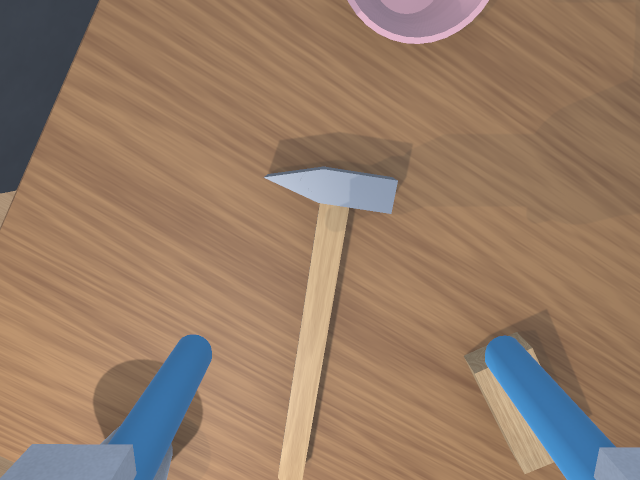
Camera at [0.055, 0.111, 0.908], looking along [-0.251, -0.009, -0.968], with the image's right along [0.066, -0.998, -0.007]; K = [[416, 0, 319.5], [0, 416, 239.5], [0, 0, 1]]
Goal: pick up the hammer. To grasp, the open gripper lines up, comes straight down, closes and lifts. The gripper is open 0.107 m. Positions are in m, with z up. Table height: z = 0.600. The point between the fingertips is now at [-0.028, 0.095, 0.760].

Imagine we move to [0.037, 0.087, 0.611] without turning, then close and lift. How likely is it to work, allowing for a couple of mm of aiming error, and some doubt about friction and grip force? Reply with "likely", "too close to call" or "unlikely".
unlikely

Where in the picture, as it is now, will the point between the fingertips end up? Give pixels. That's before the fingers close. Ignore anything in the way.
[354, 161]

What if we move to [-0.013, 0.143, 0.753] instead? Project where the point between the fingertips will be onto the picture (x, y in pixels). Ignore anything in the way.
[231, 303]

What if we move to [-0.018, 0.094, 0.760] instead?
[354, 330]
